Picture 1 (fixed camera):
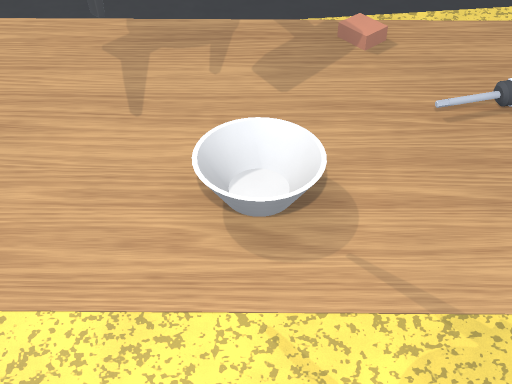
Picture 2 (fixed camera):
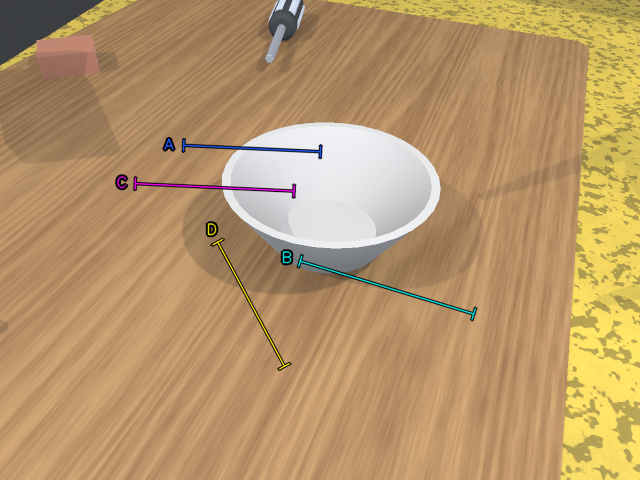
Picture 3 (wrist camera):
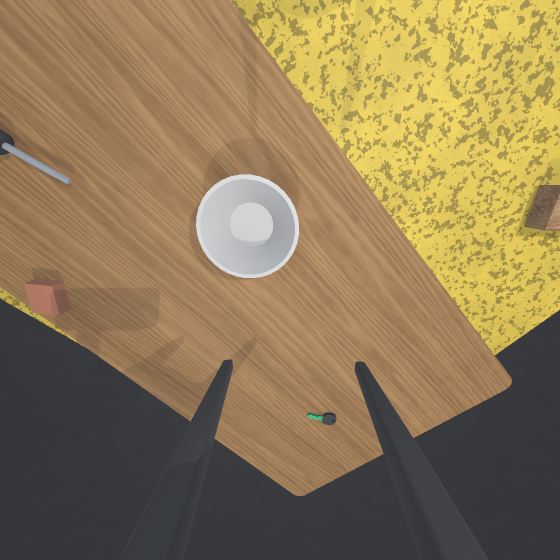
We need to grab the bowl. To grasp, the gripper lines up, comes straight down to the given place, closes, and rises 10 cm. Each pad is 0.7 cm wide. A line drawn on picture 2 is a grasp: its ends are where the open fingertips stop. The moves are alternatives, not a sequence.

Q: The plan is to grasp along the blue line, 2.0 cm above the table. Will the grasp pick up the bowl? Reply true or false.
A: false

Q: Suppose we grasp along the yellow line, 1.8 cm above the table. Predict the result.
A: The fingers miss it, and close on air.
